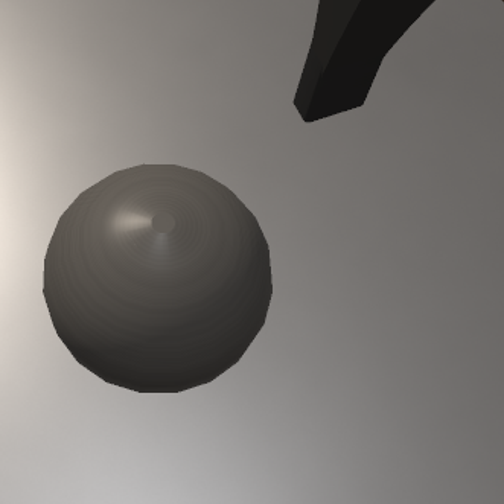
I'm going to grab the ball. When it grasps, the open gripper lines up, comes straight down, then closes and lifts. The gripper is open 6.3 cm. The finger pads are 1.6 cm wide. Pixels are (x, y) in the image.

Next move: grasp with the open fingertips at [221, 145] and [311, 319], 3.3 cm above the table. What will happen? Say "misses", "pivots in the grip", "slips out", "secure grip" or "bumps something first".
slips out
